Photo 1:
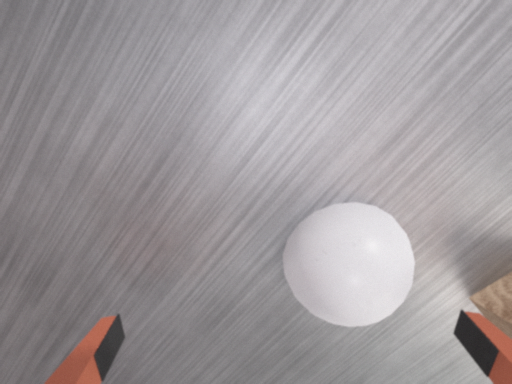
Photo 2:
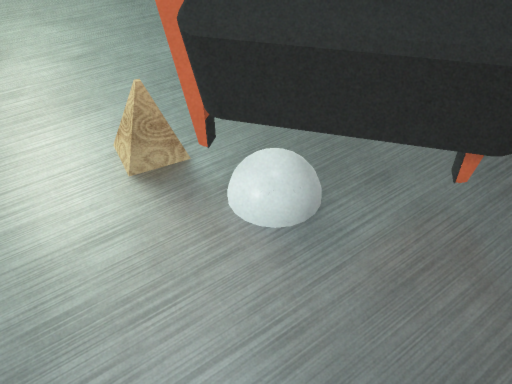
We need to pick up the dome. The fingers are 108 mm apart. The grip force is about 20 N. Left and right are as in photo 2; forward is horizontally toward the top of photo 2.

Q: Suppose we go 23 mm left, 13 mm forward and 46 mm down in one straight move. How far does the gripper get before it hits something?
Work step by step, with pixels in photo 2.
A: Path of the gripper's tip: [325, 158] to [273, 214]
Height above the table: 13 mm to -33 mm
After 16 mm, a finger hits the table at [197, 166].
Answer: About 16 mm
